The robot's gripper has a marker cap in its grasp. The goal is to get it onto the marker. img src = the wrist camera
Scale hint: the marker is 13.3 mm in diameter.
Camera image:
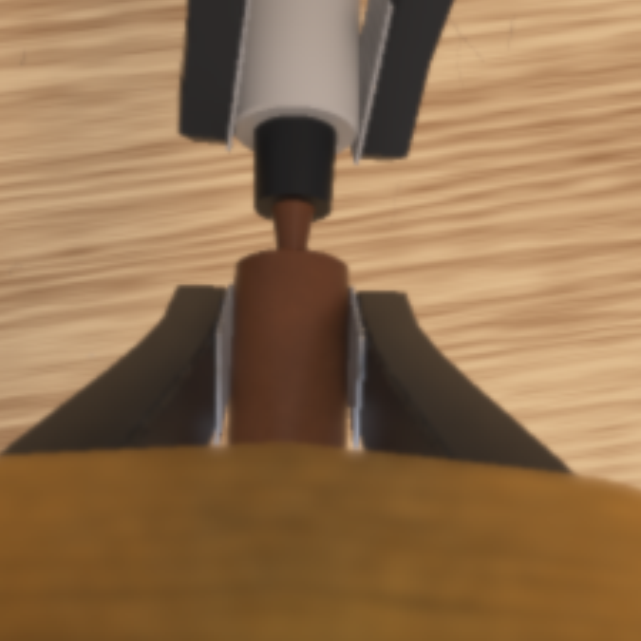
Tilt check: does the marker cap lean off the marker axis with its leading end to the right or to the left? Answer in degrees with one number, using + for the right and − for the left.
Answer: 0
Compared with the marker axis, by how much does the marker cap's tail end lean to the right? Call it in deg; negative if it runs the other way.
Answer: 0
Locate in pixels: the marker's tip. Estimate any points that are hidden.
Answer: [291, 261]
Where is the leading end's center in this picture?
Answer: [292, 267]
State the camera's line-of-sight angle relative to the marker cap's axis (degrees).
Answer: 71
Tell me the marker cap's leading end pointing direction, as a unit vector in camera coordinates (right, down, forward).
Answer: [0.03, -0.96, 0.29]
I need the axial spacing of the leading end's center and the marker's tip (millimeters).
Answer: 1
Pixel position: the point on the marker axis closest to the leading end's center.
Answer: [291, 267]
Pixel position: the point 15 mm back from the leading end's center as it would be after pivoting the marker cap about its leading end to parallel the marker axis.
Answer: [289, 364]
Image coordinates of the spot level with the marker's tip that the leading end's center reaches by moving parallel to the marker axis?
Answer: [292, 260]
